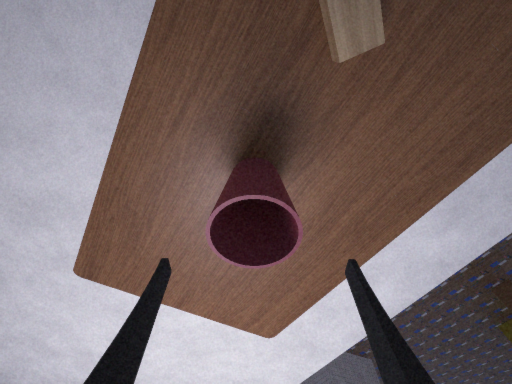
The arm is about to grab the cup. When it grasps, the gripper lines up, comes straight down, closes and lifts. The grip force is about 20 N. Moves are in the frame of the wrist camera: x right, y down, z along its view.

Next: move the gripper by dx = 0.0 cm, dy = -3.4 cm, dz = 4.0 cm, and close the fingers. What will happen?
It slips out as the fingers close.
